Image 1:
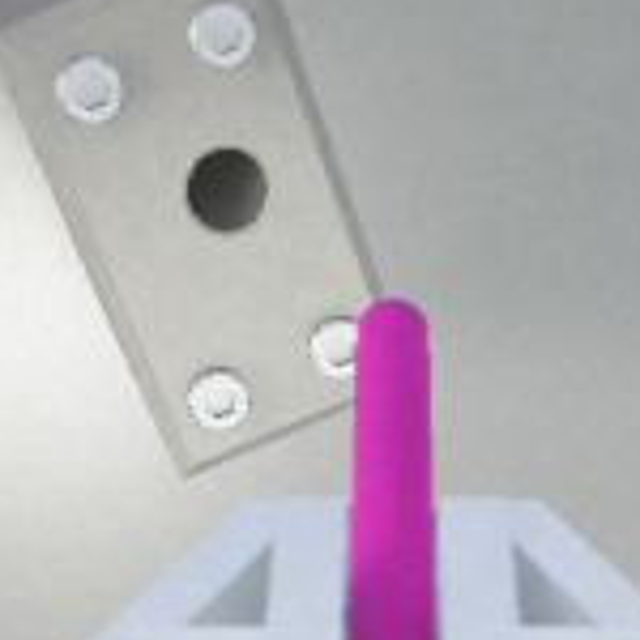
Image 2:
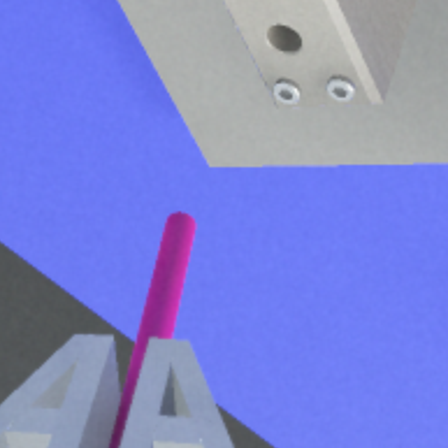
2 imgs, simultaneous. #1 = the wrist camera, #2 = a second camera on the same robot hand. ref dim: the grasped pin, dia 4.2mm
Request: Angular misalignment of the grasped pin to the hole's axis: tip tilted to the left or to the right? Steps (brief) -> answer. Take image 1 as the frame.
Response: Tip at [392, 331]
20 mm back along its center line: [392, 531]
If it were straight, that would be at [493, 445]
The difference has a component of 94.2 px to the left
At about 19.87 px/mm, that's 94.2 / 19.87 = 4.7 mm
Its rear end leans asin(4.7 / 20) = 14° that way, so its tip points to the right
So: right
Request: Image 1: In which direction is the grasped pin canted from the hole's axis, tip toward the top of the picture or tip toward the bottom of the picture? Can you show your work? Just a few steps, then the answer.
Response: Tip at [392, 331]
20 mm back along its center line: [392, 531]
If it were straight, that would be at [493, 445]
The difference has a component of 85.5 px toward the bottom of the picture
At about 19.46 px/mm, that's 85.5 / 19.46 = 4.4 mm
Its rear end leans asin(4.4 / 20) = 13° that way, so its tip points toward the top of the picture
So: up
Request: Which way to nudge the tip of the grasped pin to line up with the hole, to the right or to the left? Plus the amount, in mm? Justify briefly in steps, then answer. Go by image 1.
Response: Tip at [392, 331], hole at [228, 191]
Gap along the axis ≈ 37.3 mm
Pushed straight in, it lands at [266, 188]
Its miss has a component of 37.5 px to the right
Scale that way ≈ 13.78 px/mm
Offset = 37.5 / 13.78 = 2.7 mm
So: left, 2.7 mm
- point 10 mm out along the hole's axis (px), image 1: [254, 224]
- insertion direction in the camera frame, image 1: [-0.24, -0.47, 0.85]
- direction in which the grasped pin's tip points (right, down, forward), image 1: [0.00, -0.66, 0.75]
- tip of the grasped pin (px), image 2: [180, 224]
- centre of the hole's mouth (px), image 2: [283, 40]
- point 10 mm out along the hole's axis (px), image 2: [263, 84]
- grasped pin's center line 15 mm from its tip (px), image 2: [161, 307]
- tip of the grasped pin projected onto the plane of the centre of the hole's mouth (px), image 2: [267, 37]
